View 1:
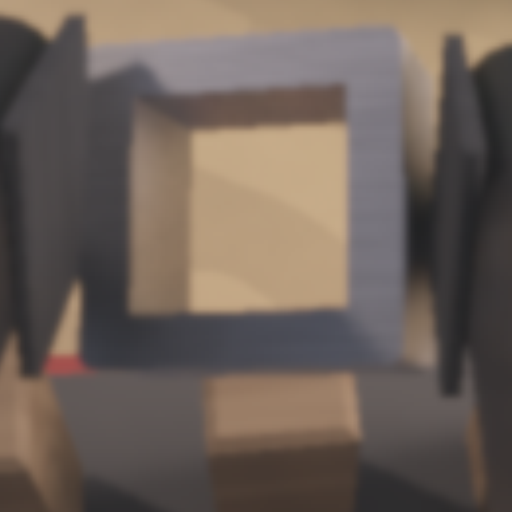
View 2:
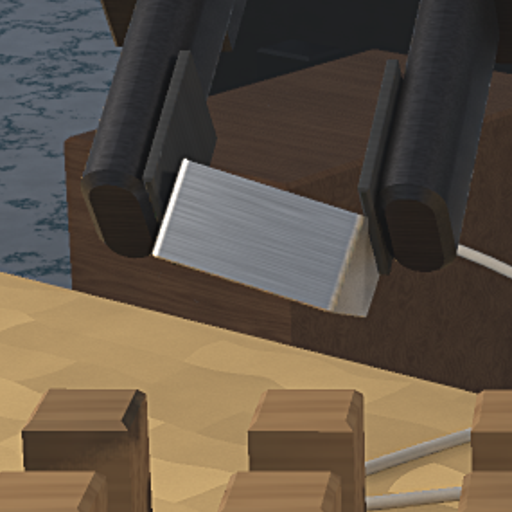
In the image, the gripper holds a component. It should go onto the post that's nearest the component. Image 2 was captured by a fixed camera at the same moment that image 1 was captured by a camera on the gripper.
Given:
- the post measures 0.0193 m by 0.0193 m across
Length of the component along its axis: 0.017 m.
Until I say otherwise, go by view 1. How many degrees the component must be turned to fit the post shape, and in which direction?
7.8° counterclockwise
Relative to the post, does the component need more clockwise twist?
No.
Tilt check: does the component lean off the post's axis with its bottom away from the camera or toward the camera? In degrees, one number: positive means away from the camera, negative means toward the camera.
20.0
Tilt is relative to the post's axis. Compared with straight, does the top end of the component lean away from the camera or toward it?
toward
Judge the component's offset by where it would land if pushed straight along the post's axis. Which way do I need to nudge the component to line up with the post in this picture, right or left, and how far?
Left, 1.4 mm
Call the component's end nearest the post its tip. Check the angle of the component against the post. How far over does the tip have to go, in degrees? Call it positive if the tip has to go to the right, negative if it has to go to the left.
-16.1°
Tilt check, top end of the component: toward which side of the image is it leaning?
Left
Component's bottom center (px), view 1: [286, 225]
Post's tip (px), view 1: [277, 372]
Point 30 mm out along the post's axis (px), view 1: [274, 262]
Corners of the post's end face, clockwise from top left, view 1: [209, 320], [335, 310], [347, 426], [217, 437]
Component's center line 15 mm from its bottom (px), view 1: [242, 201]
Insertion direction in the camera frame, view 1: [-0.06, 0.46, 0.89]
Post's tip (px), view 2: [278, 489]
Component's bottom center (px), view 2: [262, 287]
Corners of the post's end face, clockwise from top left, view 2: [237, 471], [330, 471], [320, 508], [224, 508]
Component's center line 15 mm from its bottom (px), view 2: [289, 203]
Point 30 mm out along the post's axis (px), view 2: [272, 326]
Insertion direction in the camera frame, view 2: [-0.03, 0.95, 0.30]
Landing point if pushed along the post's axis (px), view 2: [269, 490]
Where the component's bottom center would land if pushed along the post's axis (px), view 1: [288, 367]
